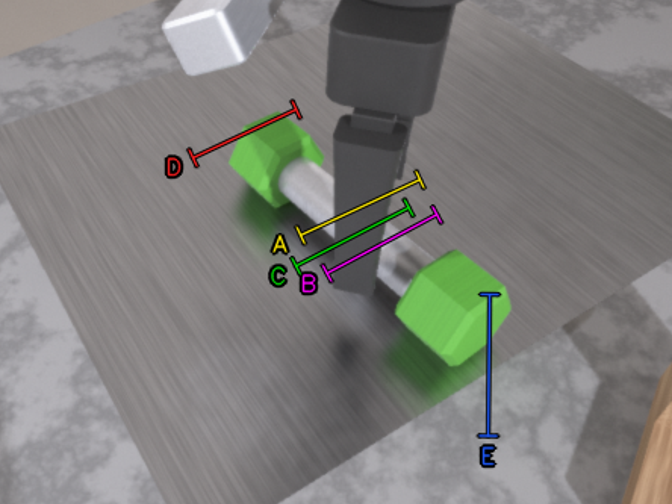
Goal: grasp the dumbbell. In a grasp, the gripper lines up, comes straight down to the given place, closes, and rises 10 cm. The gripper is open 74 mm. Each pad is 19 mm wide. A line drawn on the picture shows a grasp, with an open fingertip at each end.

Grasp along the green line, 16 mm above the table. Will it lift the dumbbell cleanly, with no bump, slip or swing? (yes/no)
yes
